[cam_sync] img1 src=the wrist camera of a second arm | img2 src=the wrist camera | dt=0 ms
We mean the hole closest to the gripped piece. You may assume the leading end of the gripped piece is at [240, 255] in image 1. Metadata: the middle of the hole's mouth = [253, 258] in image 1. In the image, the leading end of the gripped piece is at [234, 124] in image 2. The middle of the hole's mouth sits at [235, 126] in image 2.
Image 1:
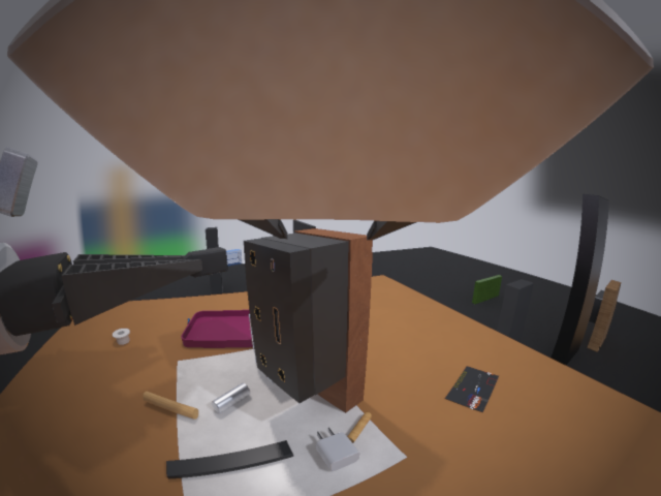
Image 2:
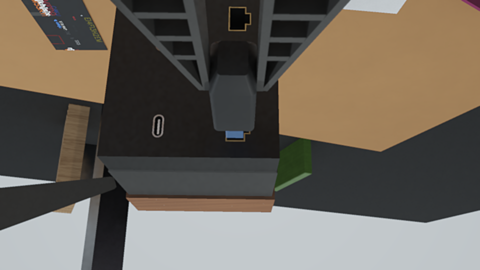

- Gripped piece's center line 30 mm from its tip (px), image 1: [207, 261]
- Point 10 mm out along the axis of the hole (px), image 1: [243, 260]
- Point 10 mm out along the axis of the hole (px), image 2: [235, 117]
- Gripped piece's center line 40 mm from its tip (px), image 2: [233, 74]
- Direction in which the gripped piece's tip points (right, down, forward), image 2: [0.00, 0.36, 0.93]
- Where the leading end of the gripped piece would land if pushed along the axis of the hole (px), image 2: [235, 135]
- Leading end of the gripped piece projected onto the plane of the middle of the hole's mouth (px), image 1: [252, 253]
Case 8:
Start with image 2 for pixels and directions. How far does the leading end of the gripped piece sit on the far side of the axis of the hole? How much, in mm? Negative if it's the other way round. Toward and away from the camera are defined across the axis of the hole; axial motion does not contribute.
-4.0
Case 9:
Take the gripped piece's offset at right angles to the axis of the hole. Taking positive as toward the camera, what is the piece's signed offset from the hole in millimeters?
+4.0 mm
